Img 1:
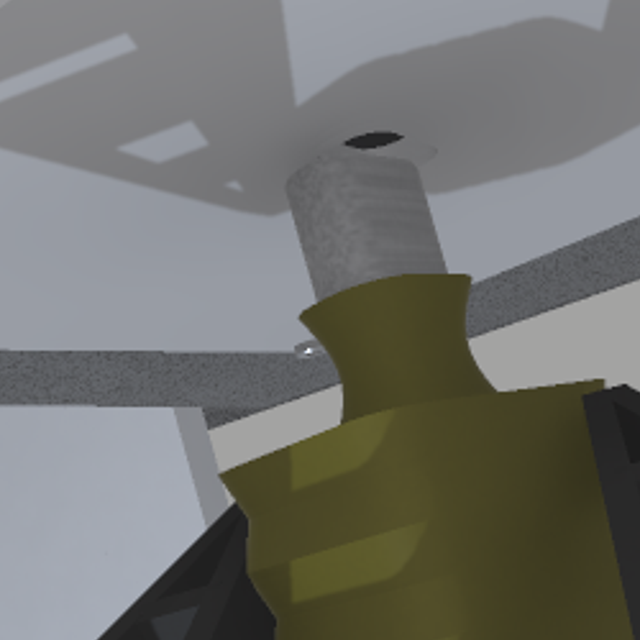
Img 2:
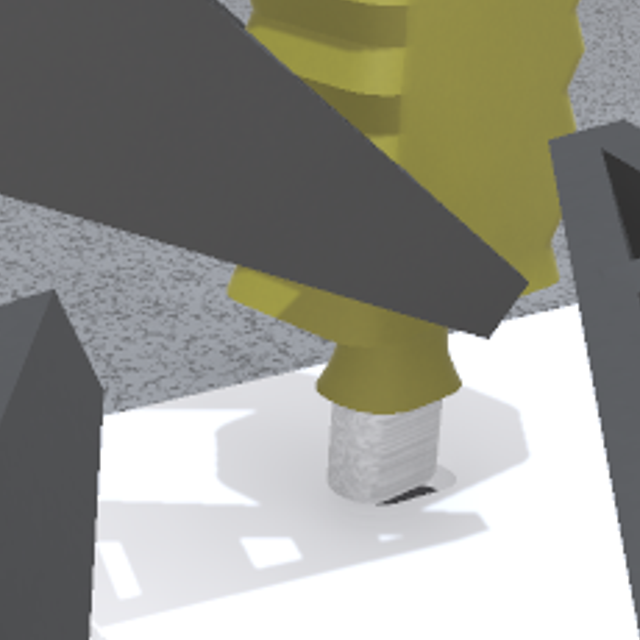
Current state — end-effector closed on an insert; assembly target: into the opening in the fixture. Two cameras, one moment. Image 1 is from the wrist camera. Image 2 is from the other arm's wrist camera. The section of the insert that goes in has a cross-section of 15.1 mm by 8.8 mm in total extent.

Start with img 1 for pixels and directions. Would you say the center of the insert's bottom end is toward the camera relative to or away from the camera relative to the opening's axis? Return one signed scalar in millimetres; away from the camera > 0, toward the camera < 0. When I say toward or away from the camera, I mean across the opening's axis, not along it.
-3

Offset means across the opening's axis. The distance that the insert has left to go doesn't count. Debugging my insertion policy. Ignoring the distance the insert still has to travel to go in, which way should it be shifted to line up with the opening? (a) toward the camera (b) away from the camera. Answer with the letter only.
b

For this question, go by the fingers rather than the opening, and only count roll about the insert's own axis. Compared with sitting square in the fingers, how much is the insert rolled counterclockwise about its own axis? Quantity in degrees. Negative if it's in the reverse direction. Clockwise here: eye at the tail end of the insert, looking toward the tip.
30

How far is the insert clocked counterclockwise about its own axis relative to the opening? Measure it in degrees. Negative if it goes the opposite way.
10

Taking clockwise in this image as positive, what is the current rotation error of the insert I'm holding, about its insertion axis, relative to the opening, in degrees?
-10°

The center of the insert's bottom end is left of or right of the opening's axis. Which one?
left

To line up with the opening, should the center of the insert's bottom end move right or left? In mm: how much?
right, 3 mm
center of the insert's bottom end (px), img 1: (351, 173)
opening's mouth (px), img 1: (378, 157)
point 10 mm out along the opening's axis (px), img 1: (404, 249)
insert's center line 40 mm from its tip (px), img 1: (459, 552)
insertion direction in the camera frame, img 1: [-0.27, -0.96, 0.03]
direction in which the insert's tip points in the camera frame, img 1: [-0.27, -0.96, 0.03]
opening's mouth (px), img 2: (399, 481)
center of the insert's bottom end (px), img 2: (381, 480)
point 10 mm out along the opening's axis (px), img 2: (405, 410)
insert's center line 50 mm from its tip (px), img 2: (411, 96)
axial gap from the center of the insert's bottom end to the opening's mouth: 2 mm
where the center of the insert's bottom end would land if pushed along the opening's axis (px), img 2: (380, 493)
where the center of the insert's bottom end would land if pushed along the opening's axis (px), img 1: (346, 156)

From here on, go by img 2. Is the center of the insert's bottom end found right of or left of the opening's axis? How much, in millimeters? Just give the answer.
left, 2 mm

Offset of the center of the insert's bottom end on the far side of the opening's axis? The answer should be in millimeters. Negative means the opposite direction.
-4
